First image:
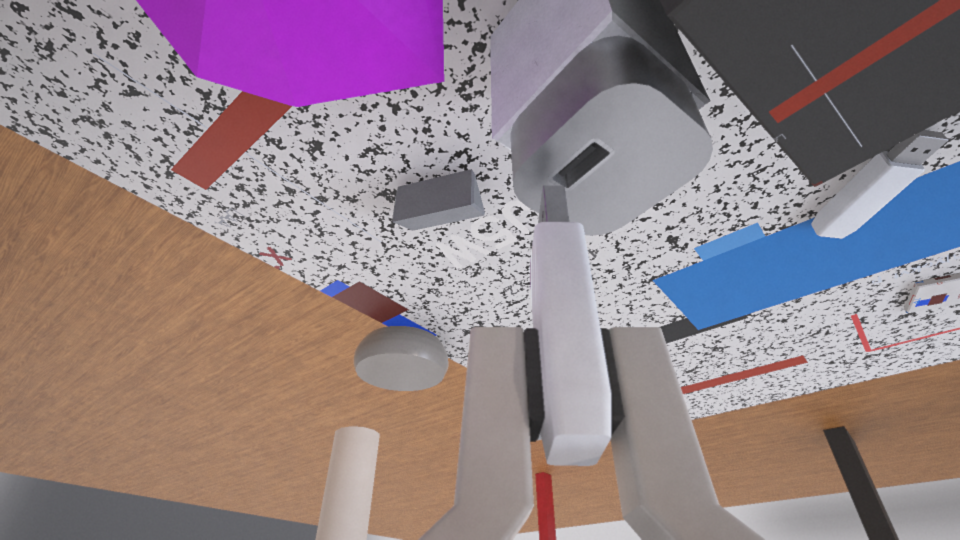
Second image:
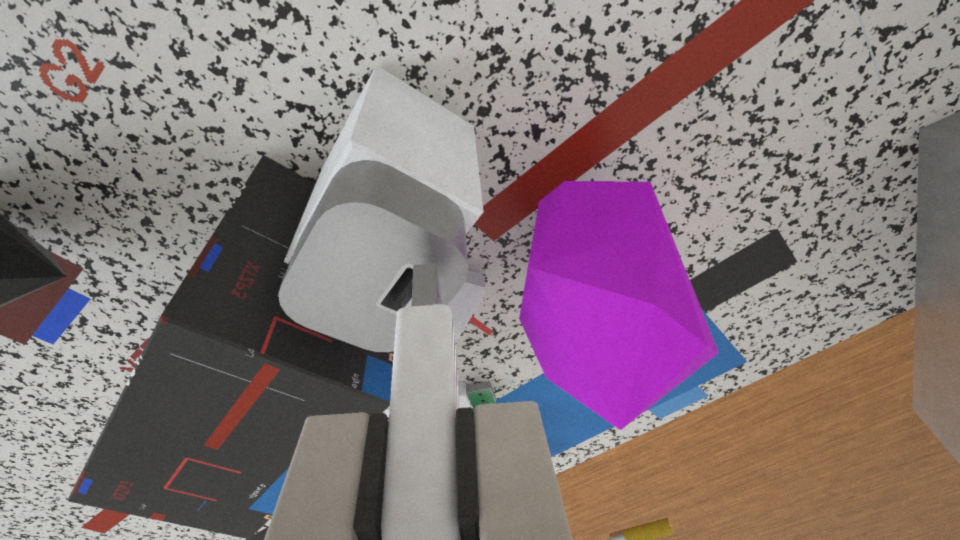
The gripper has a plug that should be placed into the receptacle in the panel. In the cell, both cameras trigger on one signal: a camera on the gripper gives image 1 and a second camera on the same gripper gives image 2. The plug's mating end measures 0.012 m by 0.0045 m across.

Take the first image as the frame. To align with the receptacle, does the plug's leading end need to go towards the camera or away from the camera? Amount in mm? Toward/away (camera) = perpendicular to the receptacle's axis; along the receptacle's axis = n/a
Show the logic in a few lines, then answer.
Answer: The first image: tip at [550, 206], receptacle at [580, 166]
The second image: tip at [428, 285], receptacle at [403, 290]
Let g be the gap along the axis, d the offset away from the first image's camera, and s the offset to the right in the first image
s ≈ -7.4 mm
In the first image it looks 7.0 mm out along the axis: 0.67 g + 0.74 d + 0.04 s = 7.0
In the second image it looks -1.3 mm out along the axis: 0.67 g - 0.67 d + 0.33 s = -1.3
Solving: g = 6.1 mm, d = 4.4 mm
Final answer: towards, 4.4 mm
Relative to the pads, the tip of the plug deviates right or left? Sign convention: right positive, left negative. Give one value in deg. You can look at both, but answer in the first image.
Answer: +1
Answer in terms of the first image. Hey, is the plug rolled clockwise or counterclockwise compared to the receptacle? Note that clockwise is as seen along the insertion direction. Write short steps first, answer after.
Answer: Across its tip, its midline runs from [539, 206] to [560, 206]
Matched to the receptacle, that would run from [542, 201] to [558, 210]
So it's rolled about 37° counterclockwise
Final answer: counterclockwise
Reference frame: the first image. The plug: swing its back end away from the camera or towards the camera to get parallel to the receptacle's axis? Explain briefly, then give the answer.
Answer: Tip at [550, 206]
50 mm back along its center line: [575, 436]
If it were straight, that would be at [577, 441]
The difference has a component of 5.5 px towards the camera
At about 2.16 px/mm, that's 5.5 / 2.16 = 2.5 mm
Its back end leans asin(2.5 / 50) = 3° that way, so its tip points away from the camera
Final answer: away
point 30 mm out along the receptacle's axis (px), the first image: [600, 280]
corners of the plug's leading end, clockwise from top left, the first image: [542, 184], [564, 184], [557, 226], [537, 225]
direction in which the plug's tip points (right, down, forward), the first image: [0.02, -0.77, 0.64]
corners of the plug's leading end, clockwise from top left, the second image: [413, 264], [436, 262], [442, 305], [420, 307]
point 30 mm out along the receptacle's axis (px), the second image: [391, 411]
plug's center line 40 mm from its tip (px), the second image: [426, 491]
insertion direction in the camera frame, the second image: [-0.06, -0.64, 0.77]
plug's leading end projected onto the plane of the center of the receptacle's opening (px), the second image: [429, 266]
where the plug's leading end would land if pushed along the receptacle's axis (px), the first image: [548, 186]
